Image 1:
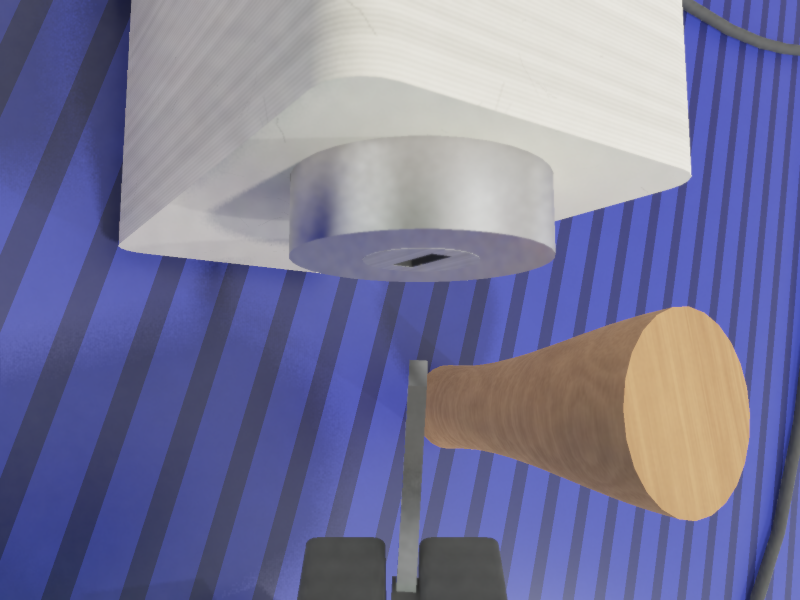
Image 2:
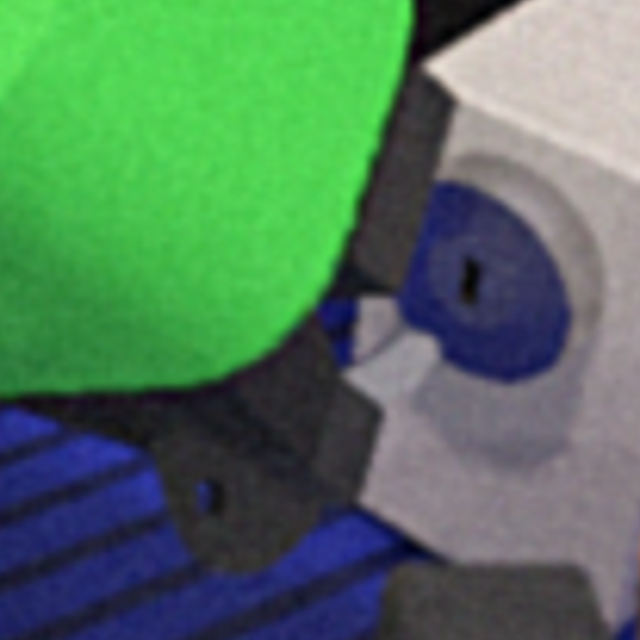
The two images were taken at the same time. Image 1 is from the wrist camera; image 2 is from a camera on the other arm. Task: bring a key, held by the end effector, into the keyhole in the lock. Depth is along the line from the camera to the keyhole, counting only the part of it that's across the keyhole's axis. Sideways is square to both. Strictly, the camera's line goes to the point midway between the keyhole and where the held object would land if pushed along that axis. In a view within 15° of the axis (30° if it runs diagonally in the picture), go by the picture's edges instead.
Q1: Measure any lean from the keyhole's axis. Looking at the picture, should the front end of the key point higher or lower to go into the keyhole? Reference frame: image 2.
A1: higher
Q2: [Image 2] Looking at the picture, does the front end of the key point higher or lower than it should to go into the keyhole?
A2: lower
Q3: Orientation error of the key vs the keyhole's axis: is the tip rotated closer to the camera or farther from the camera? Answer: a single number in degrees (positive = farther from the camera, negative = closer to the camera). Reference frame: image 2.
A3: -2
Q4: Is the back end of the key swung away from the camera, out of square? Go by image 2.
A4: Yes
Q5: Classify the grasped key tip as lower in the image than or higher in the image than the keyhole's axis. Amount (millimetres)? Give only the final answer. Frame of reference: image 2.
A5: lower, 3.3 mm
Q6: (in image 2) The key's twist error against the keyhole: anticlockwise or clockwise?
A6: The twist error is anticlockwise.
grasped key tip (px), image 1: (418, 361)
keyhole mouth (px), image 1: (421, 260)
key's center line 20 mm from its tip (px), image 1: (407, 545)
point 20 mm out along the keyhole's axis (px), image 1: (421, 446)
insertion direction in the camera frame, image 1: [0.00, -0.99, 0.12]
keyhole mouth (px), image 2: (470, 282)
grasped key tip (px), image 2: (431, 347)
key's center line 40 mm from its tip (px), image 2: (206, 495)
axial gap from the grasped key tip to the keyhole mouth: 10.8 mm
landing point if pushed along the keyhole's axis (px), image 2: (479, 309)
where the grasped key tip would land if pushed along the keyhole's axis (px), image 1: (418, 266)
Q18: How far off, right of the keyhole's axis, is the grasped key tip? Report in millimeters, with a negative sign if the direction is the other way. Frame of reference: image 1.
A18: -0.4
